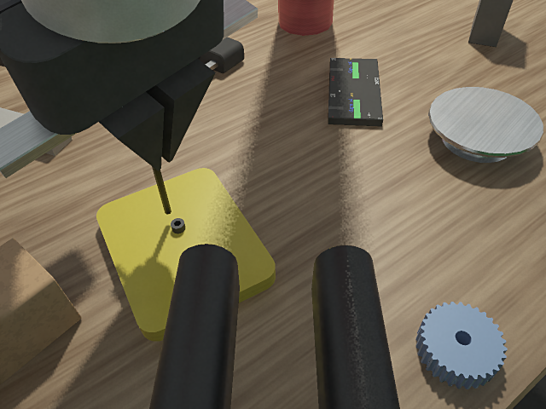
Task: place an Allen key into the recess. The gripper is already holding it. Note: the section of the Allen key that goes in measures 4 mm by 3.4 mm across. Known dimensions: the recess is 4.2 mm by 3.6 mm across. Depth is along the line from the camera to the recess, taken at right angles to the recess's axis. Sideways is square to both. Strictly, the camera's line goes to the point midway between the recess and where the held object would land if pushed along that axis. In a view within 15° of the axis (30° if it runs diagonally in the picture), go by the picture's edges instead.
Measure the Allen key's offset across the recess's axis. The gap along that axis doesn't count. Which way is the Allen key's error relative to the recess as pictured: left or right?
Left
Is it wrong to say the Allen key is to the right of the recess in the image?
Yes
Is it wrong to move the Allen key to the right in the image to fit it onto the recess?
No
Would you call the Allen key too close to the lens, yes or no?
No
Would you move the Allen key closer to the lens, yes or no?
Yes
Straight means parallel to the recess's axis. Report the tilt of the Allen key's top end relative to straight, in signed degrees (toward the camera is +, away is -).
-3°
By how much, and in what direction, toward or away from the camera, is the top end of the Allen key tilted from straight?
3° away from the camera
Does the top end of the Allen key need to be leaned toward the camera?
Yes
